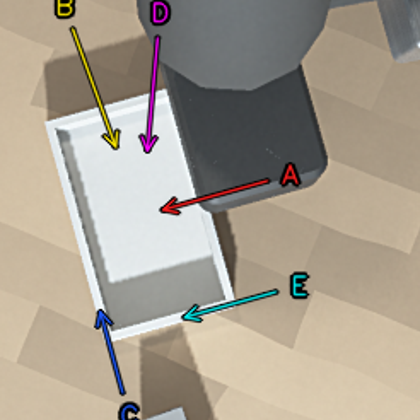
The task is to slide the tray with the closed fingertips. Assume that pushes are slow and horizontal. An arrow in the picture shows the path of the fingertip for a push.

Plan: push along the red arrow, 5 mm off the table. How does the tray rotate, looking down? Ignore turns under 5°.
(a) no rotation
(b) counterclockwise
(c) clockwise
a
